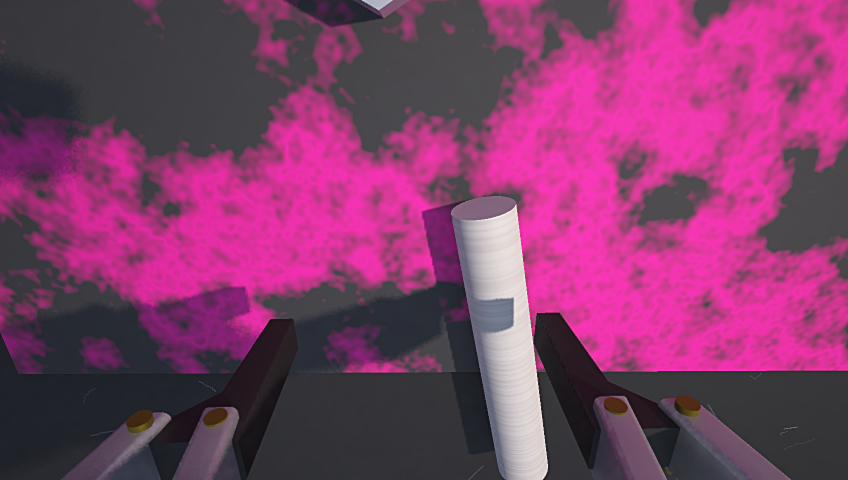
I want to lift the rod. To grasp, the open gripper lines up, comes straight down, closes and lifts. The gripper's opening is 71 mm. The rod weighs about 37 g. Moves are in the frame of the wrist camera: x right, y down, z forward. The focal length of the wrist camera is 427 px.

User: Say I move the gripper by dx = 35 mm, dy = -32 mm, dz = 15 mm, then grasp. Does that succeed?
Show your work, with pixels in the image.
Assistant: Open fingertips: (414, 227) and (627, 223)
Their height above the table: 10 mm
Way in: clear.
The fingers overlap it by 11 mm from their tips.
Width at the pads: 21 mm
Once gripped, the pads press on it about 5° from head-on.
Weight: about 37 g
Center of mass: (505, 354), 53 mm horizontally from the middle of where it's gripped
The pads can hold that.
Answer: Yes

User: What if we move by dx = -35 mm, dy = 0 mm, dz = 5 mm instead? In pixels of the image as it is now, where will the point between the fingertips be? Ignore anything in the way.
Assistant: (304, 328)

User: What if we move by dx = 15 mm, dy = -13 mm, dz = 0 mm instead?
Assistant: (466, 289)
